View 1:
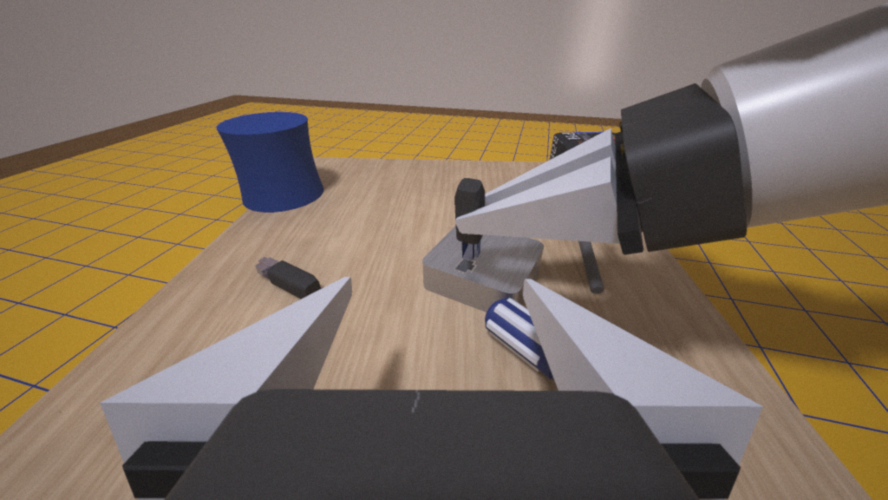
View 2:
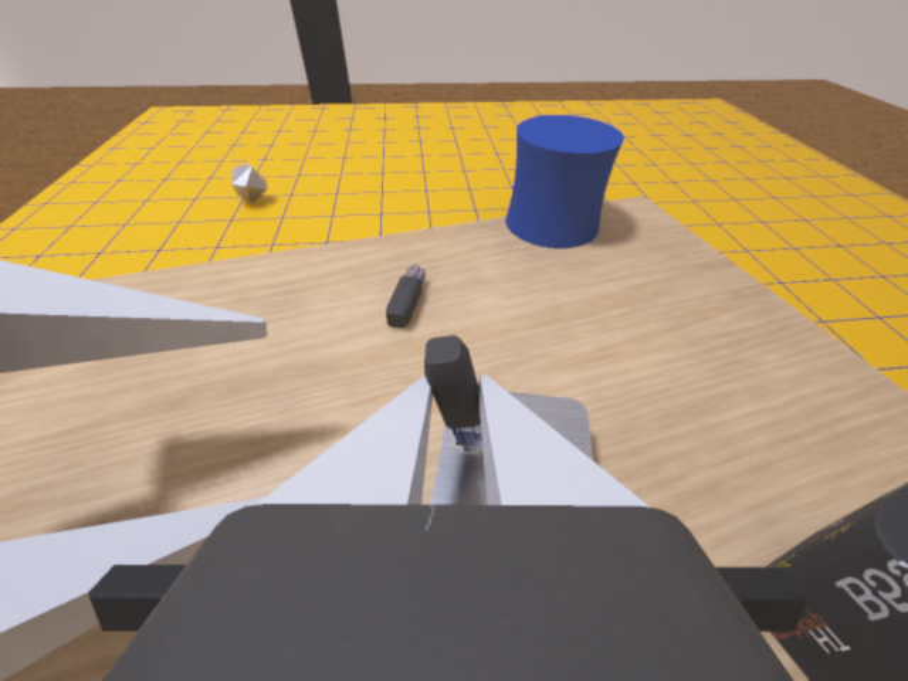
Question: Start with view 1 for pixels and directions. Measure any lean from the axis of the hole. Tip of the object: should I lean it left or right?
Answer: Left.
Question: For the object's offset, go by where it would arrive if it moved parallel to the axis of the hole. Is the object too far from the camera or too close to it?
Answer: Too close to the camera, by 1.4 mm.
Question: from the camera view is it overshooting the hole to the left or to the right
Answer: to the right
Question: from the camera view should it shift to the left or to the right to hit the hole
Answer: to the left
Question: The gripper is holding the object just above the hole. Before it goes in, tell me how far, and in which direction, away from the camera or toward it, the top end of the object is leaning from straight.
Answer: 11.7 degrees, toward the camera
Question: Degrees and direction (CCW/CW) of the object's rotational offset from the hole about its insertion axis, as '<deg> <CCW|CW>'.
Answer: 7.1 CCW
